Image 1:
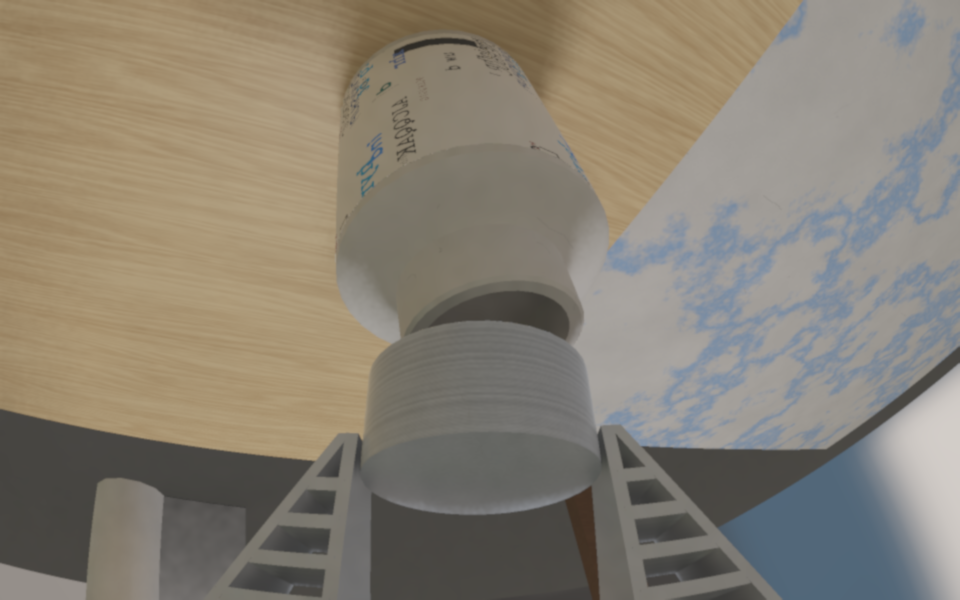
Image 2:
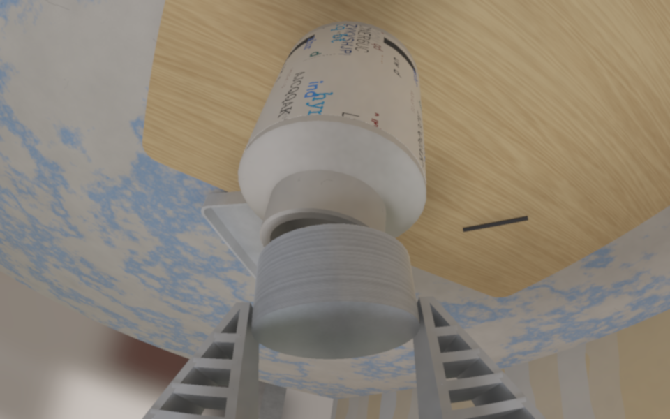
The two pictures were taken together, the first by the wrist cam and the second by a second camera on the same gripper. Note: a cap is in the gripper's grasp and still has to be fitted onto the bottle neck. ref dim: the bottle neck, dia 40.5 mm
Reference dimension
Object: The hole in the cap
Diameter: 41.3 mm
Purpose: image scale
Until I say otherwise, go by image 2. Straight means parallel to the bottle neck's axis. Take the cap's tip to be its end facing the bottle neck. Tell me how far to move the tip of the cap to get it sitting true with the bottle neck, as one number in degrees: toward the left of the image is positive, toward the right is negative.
-9°
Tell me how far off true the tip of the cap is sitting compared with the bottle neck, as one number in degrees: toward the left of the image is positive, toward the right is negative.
9°
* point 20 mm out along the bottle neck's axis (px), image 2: [310, 306]
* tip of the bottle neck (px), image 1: [495, 343]
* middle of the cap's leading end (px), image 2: [333, 269]
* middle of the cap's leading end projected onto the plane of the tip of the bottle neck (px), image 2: [337, 246]
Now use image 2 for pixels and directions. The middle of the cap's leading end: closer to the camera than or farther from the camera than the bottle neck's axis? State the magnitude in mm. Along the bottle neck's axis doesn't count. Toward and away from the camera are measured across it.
closer, 3.4 mm
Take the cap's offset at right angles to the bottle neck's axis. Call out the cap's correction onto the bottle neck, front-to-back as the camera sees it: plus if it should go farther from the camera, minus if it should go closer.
+3.4 mm
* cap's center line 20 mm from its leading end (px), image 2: [335, 331]
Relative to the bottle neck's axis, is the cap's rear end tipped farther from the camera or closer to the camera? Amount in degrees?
closer, 3 deg
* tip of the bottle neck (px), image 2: [320, 249]
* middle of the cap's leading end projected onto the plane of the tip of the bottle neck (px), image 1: [471, 354]
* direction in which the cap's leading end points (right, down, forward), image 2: [-0.03, -0.77, 0.63]
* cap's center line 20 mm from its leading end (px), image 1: [481, 474]
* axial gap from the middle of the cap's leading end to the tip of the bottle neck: 8.1 mm
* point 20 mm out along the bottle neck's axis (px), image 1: [516, 423]
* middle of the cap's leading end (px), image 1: [478, 385]
